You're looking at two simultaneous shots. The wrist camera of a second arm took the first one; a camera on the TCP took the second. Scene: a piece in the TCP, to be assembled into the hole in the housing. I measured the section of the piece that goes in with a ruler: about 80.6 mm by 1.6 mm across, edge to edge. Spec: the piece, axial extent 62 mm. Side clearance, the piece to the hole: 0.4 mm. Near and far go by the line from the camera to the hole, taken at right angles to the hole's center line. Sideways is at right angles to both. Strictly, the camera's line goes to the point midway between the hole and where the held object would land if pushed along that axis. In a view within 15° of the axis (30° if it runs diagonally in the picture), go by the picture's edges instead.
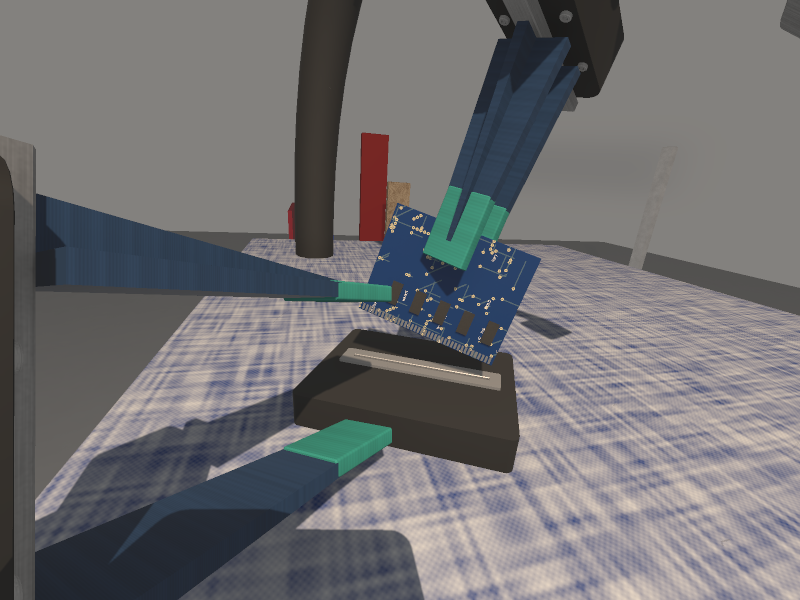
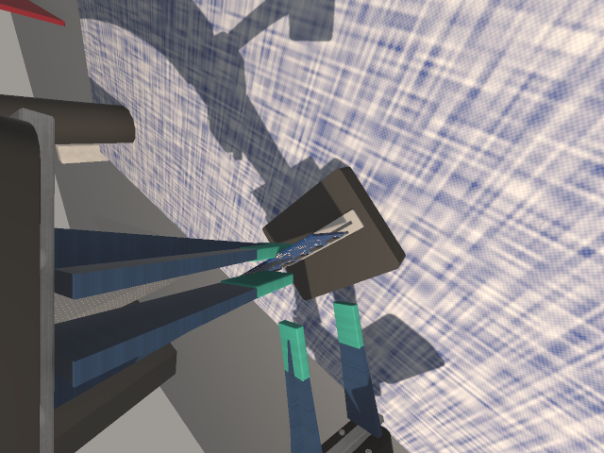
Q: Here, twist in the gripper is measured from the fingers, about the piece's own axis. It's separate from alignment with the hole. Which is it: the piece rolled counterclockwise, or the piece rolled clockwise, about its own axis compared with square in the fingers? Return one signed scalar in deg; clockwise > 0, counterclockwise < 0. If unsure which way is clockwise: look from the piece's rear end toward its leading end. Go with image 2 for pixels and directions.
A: -28

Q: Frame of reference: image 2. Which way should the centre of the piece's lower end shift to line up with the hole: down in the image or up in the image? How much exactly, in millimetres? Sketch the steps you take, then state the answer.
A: Leading end at (306, 254), hole at (316, 241)
Gap along the axis ≈ 22.0 mm
Pushed straight in, it lands at (320, 245)
Its miss has a component of 5.0 px down in the image
Scale that way ≈ 1.13 px/mm
Offset = 5.0 / 1.13 = 4.4 mm
Answer: up, 4.4 mm

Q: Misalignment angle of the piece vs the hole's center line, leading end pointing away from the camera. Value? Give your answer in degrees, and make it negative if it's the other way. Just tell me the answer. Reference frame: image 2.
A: 16

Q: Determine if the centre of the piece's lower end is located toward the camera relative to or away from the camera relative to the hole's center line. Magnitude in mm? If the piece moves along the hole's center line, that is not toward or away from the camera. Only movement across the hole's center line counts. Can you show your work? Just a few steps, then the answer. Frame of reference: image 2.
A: Image 2: leading end at (306, 254), hole at (316, 241)
Image 1: leading end at (423, 335), hole at (418, 366)
Let g be the gap along the axis, d the offset away from image 2's camera, and s the offset downward in image 2
s ≈ 4.4 mm
In image 2 it looks 12.8 mm out along the axis: 0.63 g + 0.77 d - 0.01 s = 12.8
In image 1 it looks 17.0 mm out along the axis: 0.87 g + 0.05 d - 0.49 s = 17.0
Solving: g = 22.1 mm, d = -1.4 mm
Answer: toward, 1.4 mm

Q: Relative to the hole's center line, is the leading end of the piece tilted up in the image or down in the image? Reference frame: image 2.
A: down

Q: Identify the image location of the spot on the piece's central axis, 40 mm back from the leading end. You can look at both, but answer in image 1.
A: (451, 269)

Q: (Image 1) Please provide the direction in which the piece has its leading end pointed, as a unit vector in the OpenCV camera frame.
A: [-0.36, 0.91, 0.20]

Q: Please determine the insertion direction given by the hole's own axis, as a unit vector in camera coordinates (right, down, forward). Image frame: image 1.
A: [-0.07, 0.94, 0.34]

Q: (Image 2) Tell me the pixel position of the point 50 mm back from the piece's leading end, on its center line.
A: (270, 263)

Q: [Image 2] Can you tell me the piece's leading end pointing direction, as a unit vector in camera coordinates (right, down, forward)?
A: [0.48, 0.00, 0.88]

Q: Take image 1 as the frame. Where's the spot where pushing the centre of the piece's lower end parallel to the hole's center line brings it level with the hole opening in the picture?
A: (420, 370)
